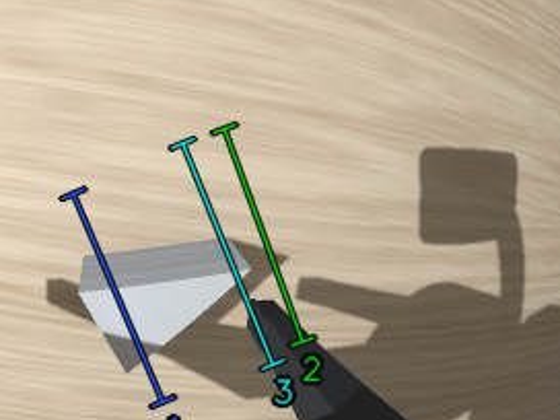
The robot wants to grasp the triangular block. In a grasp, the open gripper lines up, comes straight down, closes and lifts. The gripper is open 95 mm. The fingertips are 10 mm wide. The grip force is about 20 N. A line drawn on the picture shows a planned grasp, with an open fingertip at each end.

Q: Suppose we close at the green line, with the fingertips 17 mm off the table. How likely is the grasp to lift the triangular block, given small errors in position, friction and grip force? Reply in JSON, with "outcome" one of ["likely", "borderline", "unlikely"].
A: {"outcome": "unlikely"}
